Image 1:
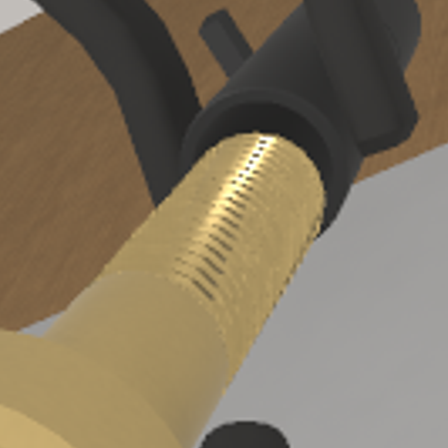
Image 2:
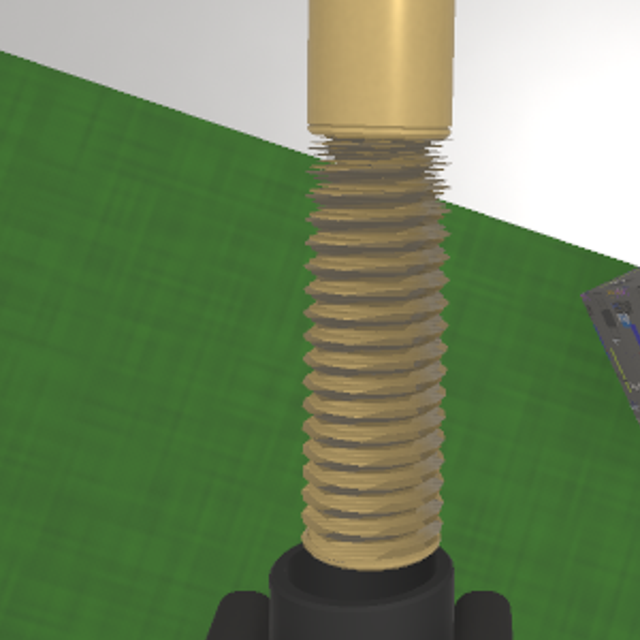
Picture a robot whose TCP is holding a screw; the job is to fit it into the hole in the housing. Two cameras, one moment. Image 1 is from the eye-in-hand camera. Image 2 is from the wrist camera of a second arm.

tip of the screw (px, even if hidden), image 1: (260, 195)
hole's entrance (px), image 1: (262, 170)
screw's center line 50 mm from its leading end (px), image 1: (130, 372)
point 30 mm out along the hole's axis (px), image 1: (203, 258)
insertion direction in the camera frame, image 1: [0.25, -0.09, 0.96]
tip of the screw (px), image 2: (372, 541)
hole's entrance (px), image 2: (362, 564)
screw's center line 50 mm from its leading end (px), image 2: (380, 94)
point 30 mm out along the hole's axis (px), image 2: (359, 297)
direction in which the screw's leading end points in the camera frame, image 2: [-0.03, 0.99, 0.11]
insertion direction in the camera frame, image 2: [0.00, 0.99, 0.10]
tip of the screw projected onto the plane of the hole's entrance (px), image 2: (372, 555)
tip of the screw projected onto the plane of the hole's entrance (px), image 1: (263, 191)
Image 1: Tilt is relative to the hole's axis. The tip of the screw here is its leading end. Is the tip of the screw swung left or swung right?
It's swung right.
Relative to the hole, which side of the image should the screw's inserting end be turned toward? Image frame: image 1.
Left
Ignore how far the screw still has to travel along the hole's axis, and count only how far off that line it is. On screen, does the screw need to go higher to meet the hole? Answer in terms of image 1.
Yes
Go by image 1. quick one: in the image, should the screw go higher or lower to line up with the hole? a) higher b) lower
a
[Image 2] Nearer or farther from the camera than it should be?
farther
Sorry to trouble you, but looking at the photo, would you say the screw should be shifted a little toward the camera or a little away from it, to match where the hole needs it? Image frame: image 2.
toward
